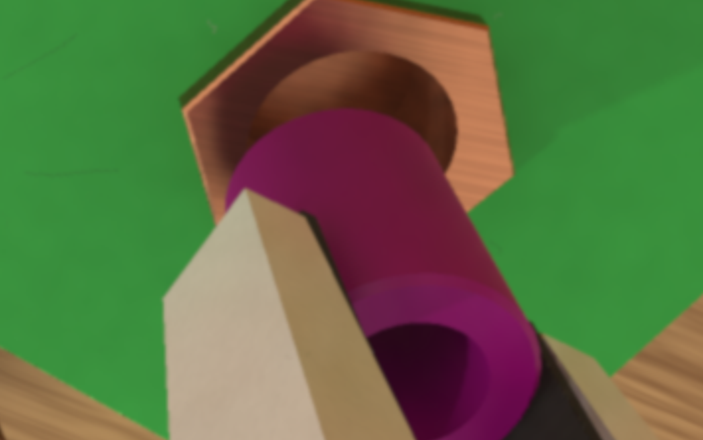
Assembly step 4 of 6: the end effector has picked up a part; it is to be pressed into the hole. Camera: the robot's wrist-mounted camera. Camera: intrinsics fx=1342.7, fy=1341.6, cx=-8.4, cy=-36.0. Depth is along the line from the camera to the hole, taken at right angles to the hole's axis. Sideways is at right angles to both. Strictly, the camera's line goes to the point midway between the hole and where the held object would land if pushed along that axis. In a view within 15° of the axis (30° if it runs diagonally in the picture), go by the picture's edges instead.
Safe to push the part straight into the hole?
No. Shift the part 0.45 cm right and 0.05 cm towards the camera. Then guide it straight in.
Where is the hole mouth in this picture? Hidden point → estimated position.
(351, 144)
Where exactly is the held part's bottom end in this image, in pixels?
(333, 202)
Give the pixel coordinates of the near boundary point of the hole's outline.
(314, 61)
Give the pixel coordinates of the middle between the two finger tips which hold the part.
(376, 317)
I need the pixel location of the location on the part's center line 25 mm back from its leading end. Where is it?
(399, 361)
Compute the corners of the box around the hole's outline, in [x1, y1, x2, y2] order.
[247, 51, 457, 231]
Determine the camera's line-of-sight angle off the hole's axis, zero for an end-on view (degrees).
35 degrees
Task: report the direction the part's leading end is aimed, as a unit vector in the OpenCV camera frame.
[-0.01, -0.41, 0.91]
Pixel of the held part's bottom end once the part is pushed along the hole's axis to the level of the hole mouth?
(316, 163)
